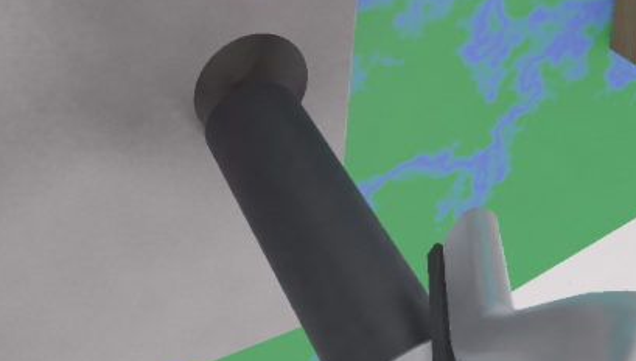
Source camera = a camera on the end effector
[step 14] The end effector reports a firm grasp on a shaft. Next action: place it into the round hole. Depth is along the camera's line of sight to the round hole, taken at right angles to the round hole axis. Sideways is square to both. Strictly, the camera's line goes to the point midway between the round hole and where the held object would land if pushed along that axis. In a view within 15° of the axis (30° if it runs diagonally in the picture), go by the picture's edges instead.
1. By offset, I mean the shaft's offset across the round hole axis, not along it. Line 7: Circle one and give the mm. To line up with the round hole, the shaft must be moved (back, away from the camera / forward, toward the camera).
Forward, toward the camera, 2.2 mm

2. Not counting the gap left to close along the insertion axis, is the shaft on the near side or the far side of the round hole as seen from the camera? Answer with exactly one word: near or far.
far

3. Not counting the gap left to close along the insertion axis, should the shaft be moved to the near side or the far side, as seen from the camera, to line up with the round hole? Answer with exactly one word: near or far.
near

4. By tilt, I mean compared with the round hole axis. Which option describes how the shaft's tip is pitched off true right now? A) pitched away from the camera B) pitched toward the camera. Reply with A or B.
B

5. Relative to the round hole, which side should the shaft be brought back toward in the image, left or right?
Right

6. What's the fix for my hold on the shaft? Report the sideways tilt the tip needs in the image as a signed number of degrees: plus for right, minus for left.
-6°

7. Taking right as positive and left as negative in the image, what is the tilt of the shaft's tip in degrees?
6°
